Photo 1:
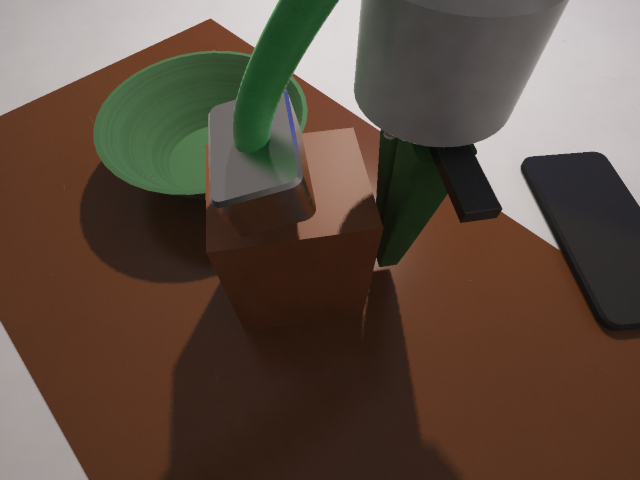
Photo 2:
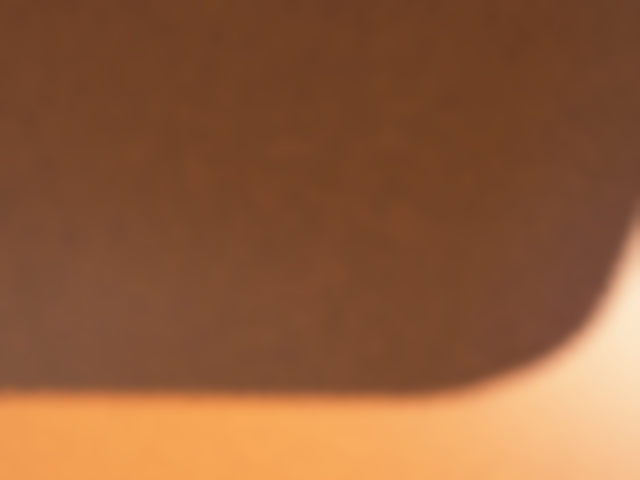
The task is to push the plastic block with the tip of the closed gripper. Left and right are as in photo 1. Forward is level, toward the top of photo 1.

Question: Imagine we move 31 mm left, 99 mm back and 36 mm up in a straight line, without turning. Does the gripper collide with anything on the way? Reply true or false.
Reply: true
